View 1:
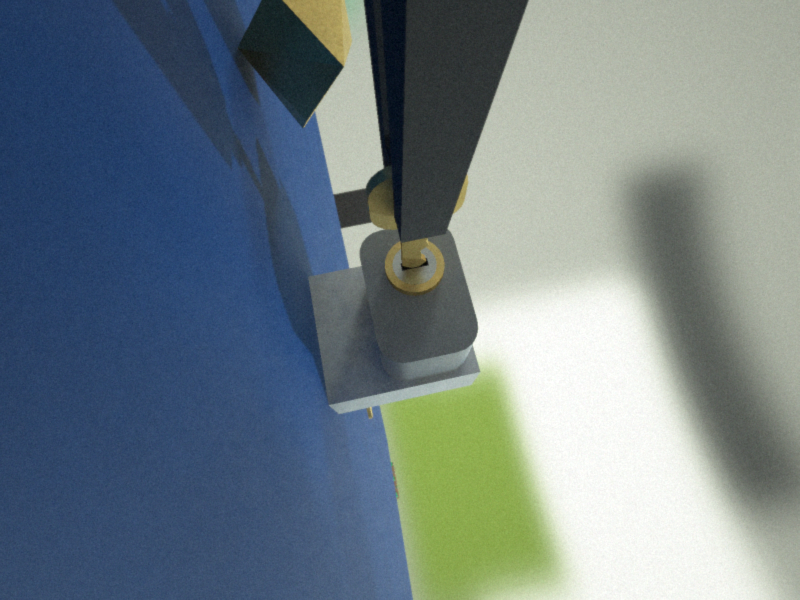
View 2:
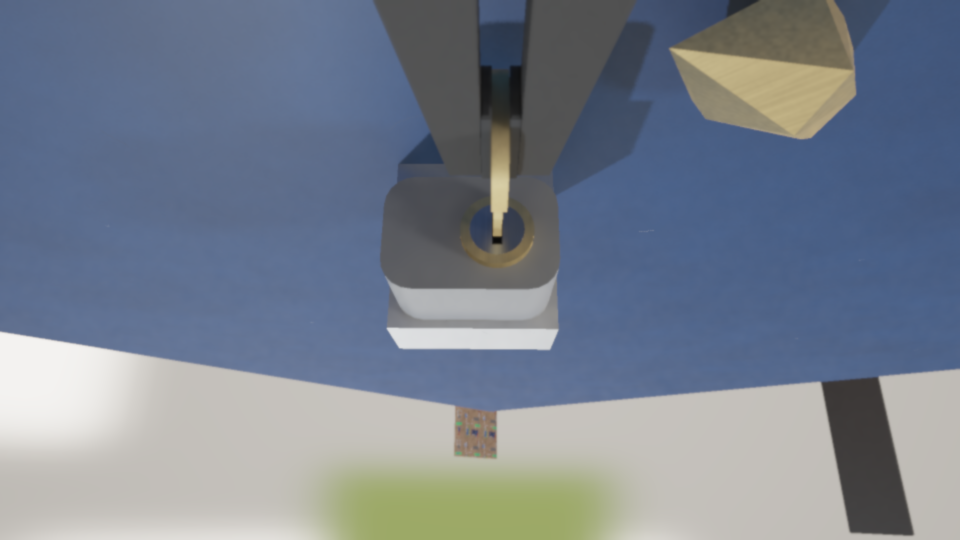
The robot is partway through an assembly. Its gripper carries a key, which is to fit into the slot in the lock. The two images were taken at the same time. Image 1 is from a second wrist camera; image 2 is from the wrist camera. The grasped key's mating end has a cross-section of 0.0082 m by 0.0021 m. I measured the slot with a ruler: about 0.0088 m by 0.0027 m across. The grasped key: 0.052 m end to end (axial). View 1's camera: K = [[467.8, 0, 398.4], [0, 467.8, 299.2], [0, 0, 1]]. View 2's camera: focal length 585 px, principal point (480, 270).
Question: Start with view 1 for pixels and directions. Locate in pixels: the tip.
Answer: (414, 264)
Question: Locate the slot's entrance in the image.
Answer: (414, 264)
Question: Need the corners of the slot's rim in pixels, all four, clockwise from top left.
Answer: (400, 263), (427, 258), (428, 265), (402, 270)
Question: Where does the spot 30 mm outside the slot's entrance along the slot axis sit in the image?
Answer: (416, 216)
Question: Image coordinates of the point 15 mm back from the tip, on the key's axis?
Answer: (415, 242)
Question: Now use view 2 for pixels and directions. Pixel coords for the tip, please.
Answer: (497, 228)
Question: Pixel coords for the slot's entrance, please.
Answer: (497, 228)
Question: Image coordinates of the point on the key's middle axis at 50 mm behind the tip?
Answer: (500, 111)
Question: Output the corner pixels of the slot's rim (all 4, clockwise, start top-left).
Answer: (492, 213), (502, 213), (502, 244), (491, 244)
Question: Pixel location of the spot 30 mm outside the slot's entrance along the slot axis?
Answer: (498, 169)
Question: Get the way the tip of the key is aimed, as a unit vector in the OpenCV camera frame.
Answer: [0.02, 0.35, 0.94]
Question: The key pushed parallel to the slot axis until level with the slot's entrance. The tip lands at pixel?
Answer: (497, 228)
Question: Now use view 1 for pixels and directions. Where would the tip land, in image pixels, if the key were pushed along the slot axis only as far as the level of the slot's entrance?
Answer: (414, 264)
